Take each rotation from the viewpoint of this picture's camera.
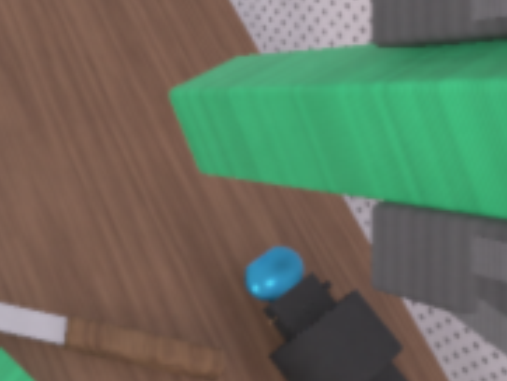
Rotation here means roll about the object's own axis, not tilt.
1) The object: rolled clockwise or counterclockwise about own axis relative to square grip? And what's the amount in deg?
Counterclockwise, 24.3°
